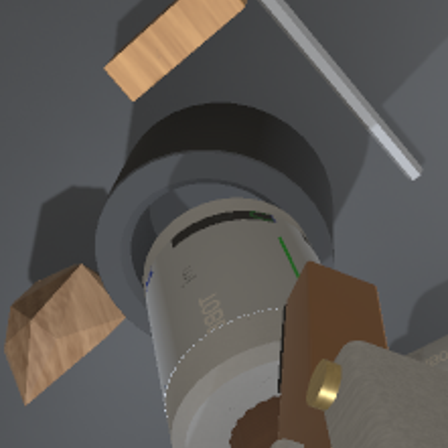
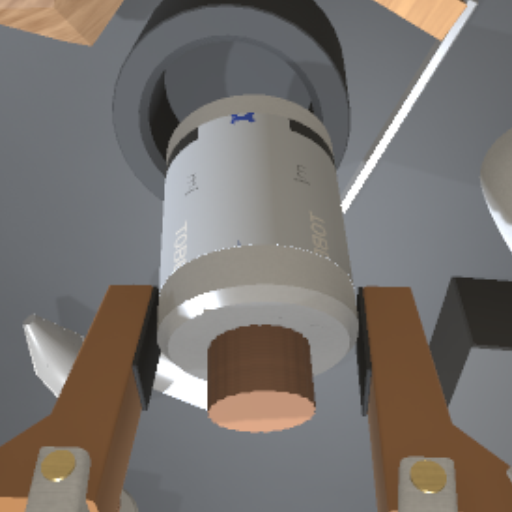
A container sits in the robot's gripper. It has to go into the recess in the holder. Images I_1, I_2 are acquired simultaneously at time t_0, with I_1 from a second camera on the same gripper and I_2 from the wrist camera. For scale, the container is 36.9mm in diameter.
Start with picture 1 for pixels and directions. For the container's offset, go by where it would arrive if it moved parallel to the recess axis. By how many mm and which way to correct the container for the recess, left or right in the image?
3.4 mm left
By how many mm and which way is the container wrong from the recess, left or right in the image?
3.4 mm right
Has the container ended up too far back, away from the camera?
No
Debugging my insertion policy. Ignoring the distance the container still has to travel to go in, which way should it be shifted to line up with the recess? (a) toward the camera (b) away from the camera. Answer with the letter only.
b
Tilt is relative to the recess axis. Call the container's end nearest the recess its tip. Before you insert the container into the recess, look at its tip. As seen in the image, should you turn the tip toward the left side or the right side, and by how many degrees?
The right side, 17 degrees
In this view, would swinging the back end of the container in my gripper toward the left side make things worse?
No
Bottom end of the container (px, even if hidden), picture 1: [227, 270]
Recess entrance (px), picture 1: [213, 265]
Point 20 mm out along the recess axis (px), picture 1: [201, 317]
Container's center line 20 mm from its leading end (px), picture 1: [246, 326]
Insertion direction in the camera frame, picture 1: [0.07, -0.63, 0.77]
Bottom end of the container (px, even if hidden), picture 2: [249, 153]
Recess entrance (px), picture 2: [230, 128]
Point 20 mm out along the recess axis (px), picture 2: [221, 172]
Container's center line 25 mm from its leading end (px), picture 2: [253, 242]
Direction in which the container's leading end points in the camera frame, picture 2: [-0.03, -0.82, 0.57]
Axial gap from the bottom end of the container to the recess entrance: 7.3 mm
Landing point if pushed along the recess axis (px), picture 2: [251, 138]
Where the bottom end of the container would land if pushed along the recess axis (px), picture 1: [230, 252]
